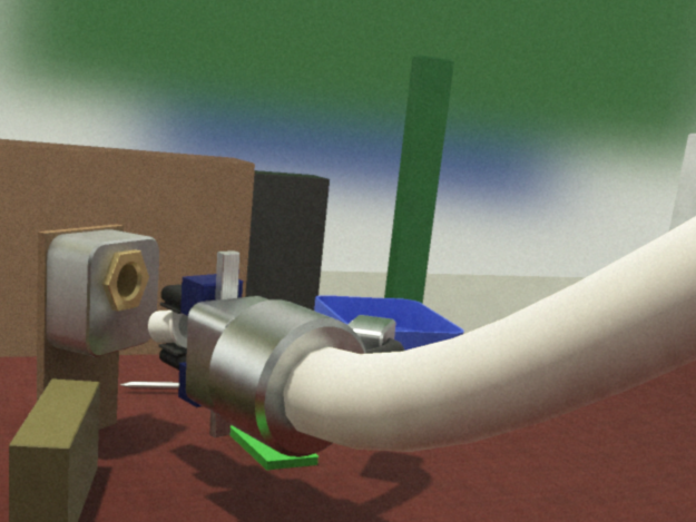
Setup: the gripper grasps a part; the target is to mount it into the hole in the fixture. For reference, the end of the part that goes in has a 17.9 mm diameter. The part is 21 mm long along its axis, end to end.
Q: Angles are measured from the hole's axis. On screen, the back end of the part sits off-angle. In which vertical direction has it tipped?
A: Up

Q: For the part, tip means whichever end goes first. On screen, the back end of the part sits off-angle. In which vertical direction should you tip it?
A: Down

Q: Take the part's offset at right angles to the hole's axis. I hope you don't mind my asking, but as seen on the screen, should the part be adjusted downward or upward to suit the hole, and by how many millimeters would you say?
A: Upward, 21.6 mm

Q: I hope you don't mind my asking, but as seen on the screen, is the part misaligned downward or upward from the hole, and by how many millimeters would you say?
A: Downward, 21.6 mm

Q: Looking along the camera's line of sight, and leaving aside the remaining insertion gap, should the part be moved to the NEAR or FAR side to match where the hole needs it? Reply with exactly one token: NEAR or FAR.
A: NEAR

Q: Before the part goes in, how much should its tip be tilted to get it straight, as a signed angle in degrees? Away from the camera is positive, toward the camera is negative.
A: -12°
